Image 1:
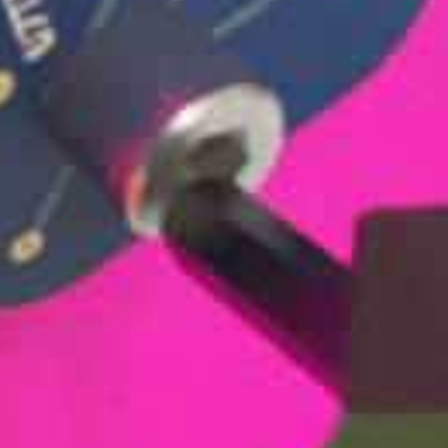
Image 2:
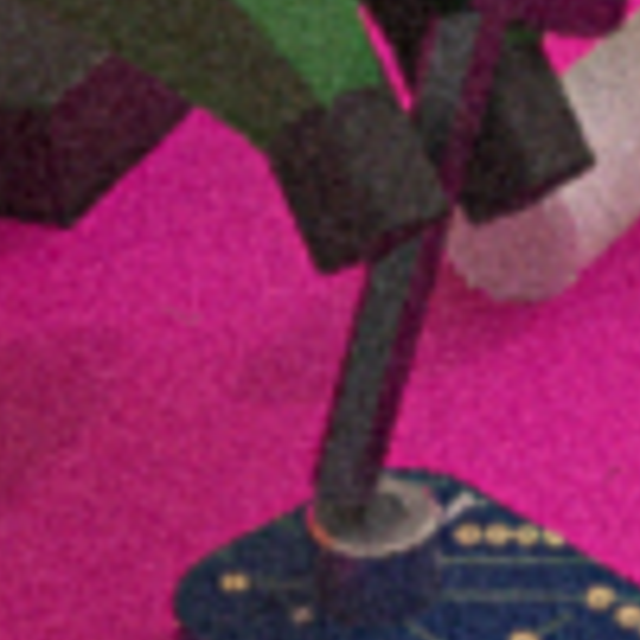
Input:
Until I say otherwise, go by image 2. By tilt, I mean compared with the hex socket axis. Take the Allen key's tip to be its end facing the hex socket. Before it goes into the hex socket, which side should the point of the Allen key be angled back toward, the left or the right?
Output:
It should be angled back toward the right.

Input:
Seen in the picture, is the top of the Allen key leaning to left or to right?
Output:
right

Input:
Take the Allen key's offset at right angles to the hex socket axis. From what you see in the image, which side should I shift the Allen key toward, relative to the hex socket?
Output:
The right

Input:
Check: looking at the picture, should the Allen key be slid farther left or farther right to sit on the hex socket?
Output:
Farther right

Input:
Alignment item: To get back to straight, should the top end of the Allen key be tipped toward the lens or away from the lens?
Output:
The top end should be tipped 17° toward the lens.
